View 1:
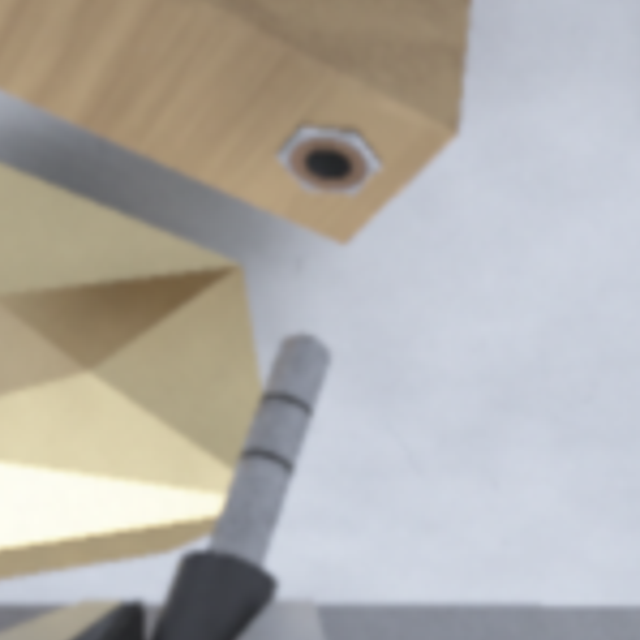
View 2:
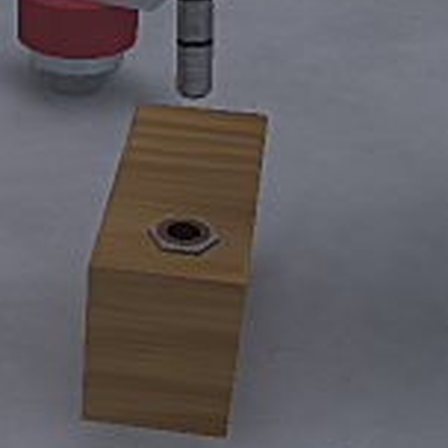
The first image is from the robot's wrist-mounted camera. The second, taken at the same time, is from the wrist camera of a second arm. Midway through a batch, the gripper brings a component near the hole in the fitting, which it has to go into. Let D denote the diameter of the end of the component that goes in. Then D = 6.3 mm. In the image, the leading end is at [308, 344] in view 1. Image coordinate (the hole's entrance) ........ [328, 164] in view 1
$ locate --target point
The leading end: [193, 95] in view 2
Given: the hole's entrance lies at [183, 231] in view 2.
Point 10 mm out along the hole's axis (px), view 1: [318, 222]
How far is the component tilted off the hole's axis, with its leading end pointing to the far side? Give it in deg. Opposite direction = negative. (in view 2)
-7
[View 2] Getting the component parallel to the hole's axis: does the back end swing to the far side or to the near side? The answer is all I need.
Near side
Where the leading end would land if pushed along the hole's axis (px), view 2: [180, 235]
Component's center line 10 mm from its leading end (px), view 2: [194, 36]
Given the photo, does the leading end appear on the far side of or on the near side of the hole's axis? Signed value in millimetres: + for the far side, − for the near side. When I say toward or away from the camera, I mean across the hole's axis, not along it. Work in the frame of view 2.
-1.5
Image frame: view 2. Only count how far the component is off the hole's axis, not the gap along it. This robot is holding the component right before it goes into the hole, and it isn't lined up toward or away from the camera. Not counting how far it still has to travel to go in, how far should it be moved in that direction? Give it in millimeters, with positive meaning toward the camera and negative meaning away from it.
-1.5 mm
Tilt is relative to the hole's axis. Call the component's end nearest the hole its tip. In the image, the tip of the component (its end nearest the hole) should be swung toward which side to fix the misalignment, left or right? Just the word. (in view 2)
left
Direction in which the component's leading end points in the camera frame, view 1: [0.18, -0.80, 0.58]
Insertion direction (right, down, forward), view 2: [-0.02, 0.75, 0.66]
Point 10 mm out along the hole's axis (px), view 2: [188, 183]
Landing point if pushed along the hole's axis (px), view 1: [337, 170]
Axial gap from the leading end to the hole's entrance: 27.9 mm
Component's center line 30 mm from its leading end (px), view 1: [229, 573]
